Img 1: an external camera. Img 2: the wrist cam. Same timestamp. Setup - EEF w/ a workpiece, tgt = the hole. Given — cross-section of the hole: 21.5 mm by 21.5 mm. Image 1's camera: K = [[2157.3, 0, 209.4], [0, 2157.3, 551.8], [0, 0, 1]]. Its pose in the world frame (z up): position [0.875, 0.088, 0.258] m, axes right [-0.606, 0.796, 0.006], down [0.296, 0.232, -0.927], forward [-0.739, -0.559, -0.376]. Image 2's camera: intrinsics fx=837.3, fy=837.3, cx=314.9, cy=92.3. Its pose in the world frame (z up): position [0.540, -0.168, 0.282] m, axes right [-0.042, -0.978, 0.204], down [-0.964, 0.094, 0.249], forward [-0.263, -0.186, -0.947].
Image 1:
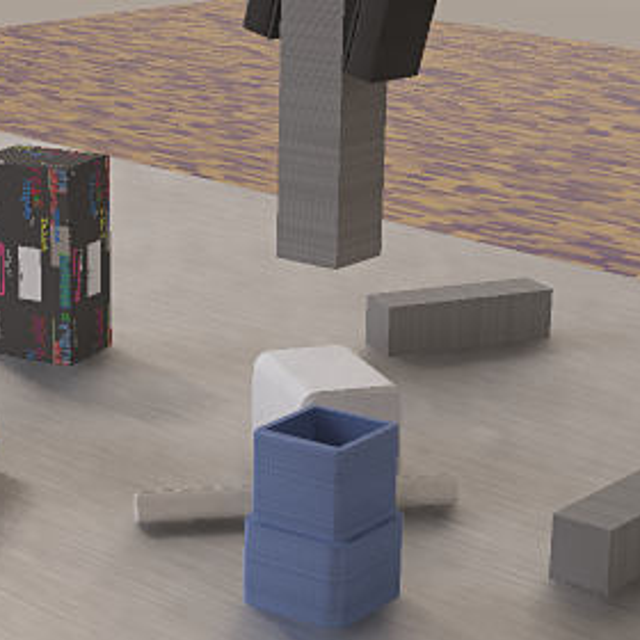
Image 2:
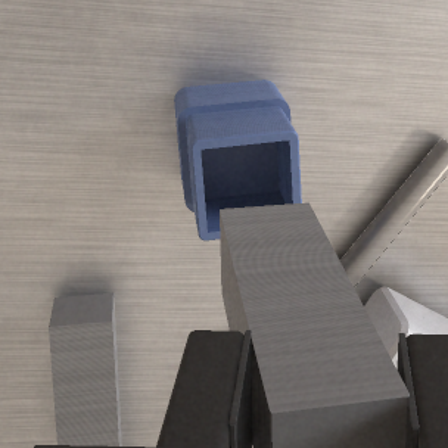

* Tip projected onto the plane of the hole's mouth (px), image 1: [323, 432]
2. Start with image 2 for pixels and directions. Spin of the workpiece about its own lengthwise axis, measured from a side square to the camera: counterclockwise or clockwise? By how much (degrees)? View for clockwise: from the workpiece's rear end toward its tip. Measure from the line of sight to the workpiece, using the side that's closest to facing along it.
17° clockwise
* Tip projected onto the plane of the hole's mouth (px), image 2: [239, 171]
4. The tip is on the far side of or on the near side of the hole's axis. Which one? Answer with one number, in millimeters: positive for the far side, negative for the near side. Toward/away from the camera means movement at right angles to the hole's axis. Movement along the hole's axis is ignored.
-4.5
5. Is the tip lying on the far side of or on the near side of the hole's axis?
Near side
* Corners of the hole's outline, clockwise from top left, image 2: [200, 149], [289, 140], [294, 222], [207, 232]
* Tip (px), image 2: [265, 247]
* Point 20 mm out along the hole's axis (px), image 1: [328, 347]
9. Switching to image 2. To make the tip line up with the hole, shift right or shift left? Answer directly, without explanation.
Right
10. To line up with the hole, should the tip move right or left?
Right
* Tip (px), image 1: [328, 256]
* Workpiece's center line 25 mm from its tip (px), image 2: [287, 311]
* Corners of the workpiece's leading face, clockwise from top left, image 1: [276, 257], [321, 244], [380, 256], [336, 270]
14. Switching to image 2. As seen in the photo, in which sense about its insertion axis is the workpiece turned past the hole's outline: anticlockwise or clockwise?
clockwise
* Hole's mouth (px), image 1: [326, 426]
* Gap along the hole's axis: 43.0 mm
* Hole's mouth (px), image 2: [248, 186]
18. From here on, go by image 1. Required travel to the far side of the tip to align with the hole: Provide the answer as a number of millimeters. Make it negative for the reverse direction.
4.6
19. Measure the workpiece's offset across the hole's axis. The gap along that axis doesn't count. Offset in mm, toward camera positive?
4.6 mm
